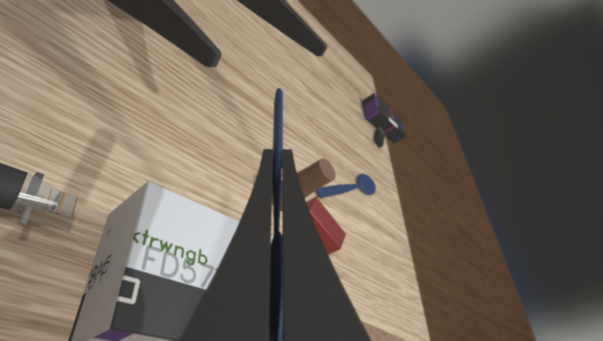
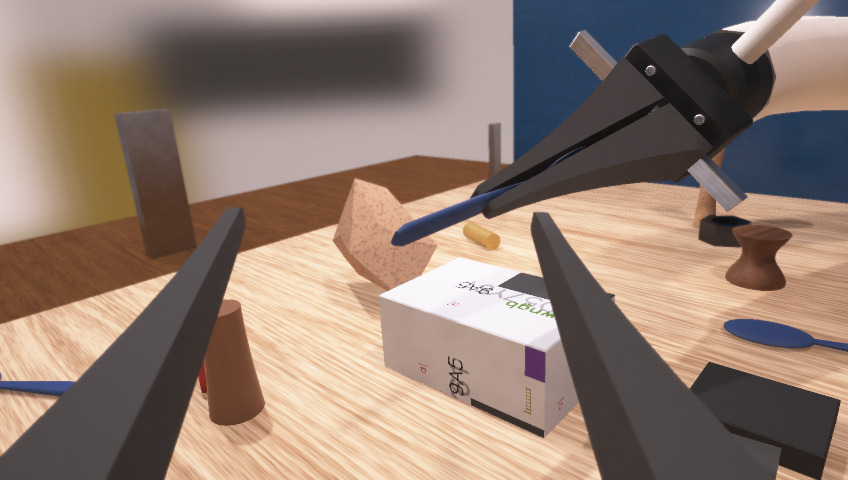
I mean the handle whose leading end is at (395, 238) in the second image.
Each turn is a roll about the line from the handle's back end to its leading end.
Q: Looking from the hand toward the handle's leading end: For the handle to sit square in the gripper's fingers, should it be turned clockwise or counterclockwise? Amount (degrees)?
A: counterclockwise, 7 degrees
